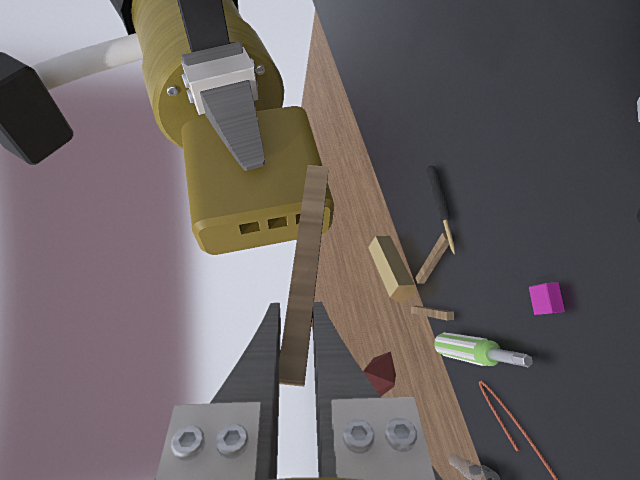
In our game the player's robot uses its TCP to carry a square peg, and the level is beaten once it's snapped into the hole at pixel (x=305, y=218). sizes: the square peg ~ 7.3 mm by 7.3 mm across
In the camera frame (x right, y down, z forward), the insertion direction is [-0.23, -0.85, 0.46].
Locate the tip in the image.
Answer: (317,172)
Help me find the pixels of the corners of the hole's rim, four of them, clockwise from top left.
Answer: (296,214), (314,211), (314,221), (296,224)
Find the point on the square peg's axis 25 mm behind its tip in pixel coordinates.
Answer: (310,232)
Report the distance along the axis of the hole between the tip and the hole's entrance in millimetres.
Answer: 1.3 mm
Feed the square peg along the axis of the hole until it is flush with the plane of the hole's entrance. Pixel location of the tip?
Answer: (317,169)
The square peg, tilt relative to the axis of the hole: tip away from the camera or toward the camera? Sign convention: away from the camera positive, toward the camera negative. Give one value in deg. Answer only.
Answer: +4
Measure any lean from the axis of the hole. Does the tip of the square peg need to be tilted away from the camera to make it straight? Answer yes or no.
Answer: no
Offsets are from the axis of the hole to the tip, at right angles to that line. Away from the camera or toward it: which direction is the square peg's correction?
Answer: Away from the camera.
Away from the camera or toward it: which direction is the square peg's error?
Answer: Toward the camera.
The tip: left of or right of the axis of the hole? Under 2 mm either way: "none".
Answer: right
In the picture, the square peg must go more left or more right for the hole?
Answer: More left
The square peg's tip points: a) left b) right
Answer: b
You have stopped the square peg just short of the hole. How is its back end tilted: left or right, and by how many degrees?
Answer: Left, 19°
